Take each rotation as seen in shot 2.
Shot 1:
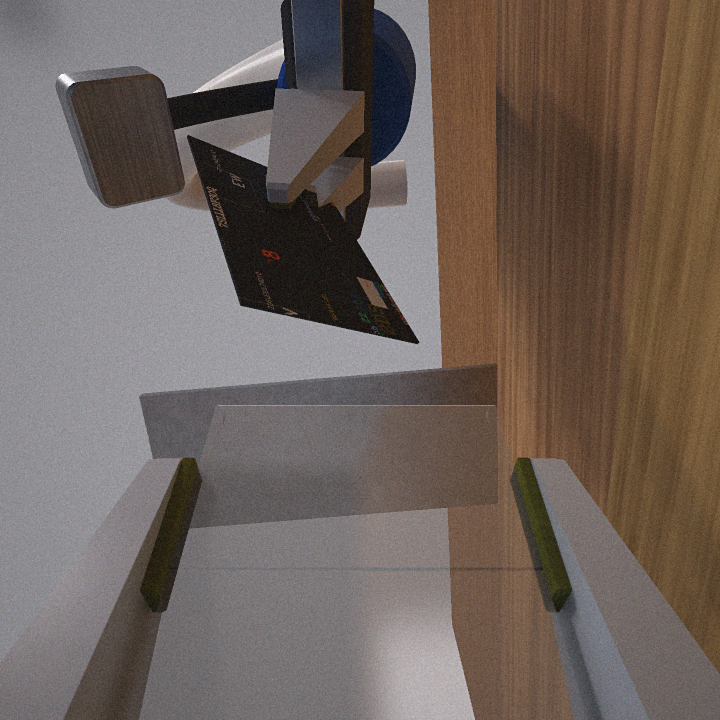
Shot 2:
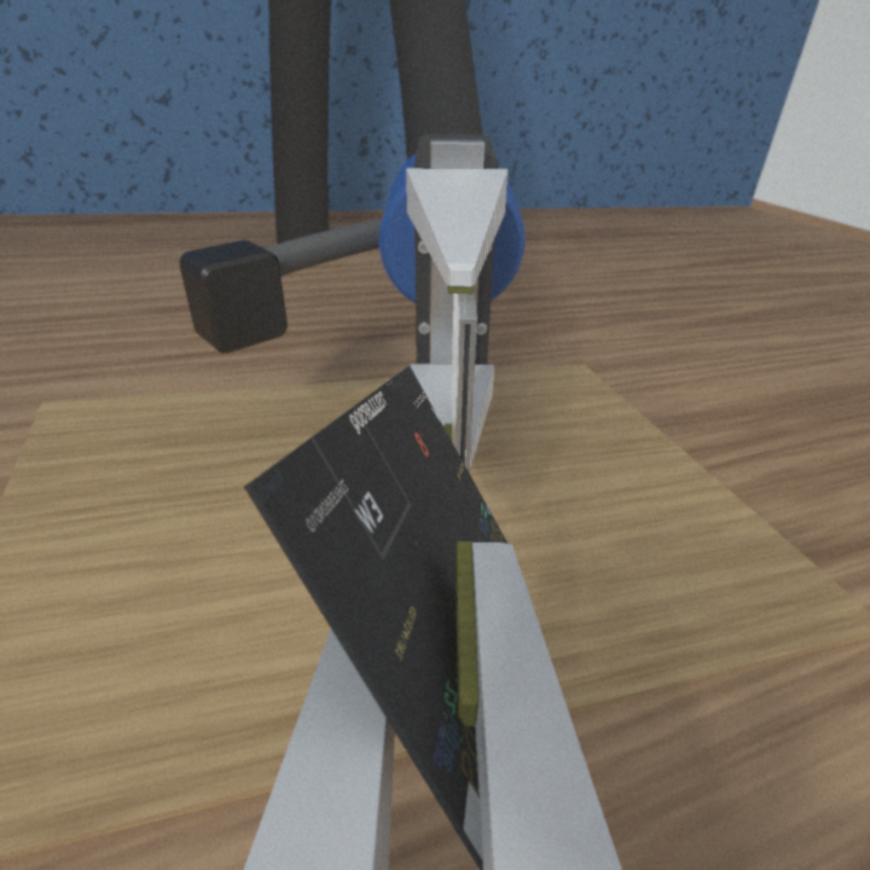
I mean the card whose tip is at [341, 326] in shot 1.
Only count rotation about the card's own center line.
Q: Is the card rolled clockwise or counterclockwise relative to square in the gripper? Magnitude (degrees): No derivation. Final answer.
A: Counterclockwise, 30°
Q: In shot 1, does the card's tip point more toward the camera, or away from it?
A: Toward
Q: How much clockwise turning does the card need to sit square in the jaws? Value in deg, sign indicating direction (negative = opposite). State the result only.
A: 30
